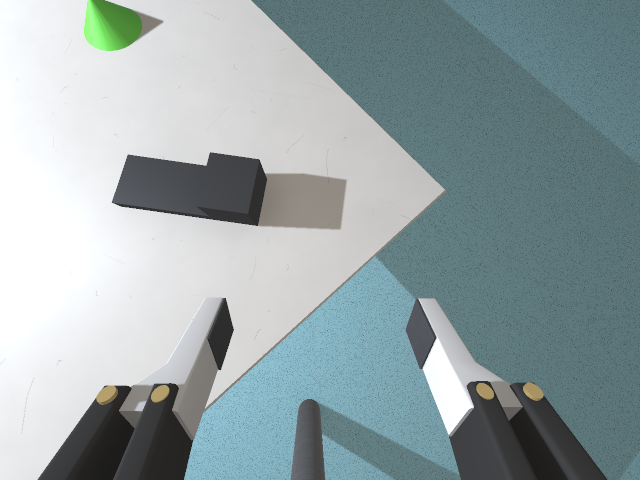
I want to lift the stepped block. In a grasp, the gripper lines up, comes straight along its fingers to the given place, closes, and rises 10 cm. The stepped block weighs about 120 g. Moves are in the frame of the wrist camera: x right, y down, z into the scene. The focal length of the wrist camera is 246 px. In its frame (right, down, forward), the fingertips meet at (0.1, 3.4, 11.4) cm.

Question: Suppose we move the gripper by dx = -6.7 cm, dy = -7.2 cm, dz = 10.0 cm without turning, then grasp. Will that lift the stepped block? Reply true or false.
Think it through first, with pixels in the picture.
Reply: Open fingertips: (195, 195) and (291, 197)
Their height above the table: 2.8 cm
Way in: clear.
The fingers overlap it by 2.0 cm from their tips.
Width at the pads: 4.3 cm
Once gripped, the pads press on it head-on.
Weight: about 120 g
Center of mass: (210, 189)
The pads can hold that.
Answer: true

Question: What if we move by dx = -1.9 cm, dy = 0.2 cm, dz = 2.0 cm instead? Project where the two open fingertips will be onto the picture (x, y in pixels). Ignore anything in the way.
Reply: (208, 305) and (362, 306)

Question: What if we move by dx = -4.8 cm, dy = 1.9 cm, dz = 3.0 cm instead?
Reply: (165, 331) and (309, 331)

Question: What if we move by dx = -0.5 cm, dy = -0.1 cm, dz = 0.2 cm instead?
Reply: (221, 310) and (399, 311)

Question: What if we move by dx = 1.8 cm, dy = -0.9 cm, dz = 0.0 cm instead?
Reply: (269, 293) and (448, 294)

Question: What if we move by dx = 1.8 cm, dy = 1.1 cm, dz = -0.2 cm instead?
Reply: (268, 340) and (450, 340)

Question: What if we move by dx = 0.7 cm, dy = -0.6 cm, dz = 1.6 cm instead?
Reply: (253, 293) and (411, 294)
